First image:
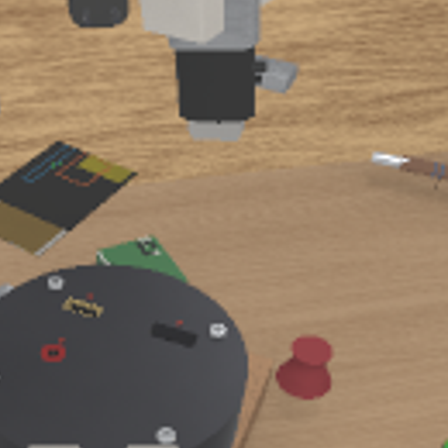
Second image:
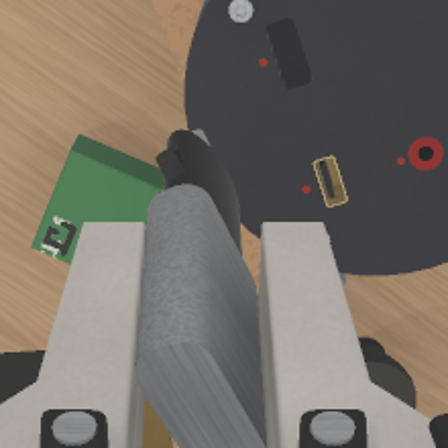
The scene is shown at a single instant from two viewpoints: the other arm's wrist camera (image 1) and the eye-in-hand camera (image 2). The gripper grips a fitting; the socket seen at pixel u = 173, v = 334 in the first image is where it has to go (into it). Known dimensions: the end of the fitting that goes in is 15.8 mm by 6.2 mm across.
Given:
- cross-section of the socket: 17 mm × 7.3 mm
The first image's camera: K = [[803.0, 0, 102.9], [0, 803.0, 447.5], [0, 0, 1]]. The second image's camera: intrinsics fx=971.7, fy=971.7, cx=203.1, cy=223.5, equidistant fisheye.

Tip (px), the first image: (217, 135)
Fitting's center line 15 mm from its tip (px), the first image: (215, 85)
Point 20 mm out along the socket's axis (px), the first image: (177, 290)
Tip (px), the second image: (203, 165)
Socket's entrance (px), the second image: (288, 54)
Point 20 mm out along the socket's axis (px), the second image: (290, 76)
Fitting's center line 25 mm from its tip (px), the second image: (203, 244)
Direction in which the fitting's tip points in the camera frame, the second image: [0.00, -0.54, 0.84]
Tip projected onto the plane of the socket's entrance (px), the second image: (220, 65)
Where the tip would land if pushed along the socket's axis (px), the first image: (195, 307)
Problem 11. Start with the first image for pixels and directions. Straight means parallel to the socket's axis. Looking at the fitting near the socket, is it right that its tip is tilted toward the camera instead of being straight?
Yes
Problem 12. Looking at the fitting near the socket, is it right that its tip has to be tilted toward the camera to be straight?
No
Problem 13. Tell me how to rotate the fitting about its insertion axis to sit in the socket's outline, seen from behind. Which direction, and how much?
Clockwise, 5 degrees
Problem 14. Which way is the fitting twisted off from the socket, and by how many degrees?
Counterclockwise, 5°
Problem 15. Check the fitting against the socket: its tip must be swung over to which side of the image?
Left
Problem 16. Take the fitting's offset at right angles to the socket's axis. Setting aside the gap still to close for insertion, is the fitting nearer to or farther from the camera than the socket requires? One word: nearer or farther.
farther
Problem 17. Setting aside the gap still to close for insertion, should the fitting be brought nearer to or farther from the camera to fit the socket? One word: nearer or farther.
nearer
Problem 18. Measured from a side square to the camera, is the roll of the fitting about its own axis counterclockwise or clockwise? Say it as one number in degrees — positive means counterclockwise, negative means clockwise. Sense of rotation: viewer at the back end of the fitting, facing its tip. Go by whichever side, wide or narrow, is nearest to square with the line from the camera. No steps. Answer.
-15
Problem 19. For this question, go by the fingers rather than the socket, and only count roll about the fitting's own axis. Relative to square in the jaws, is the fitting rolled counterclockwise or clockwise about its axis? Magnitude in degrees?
24° counterclockwise
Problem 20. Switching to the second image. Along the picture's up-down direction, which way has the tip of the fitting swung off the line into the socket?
Upward
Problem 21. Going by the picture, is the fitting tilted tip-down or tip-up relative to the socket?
tip-up
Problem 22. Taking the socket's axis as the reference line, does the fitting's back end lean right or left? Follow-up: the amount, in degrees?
4° right
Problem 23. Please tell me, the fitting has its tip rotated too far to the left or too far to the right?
Too far to the left.
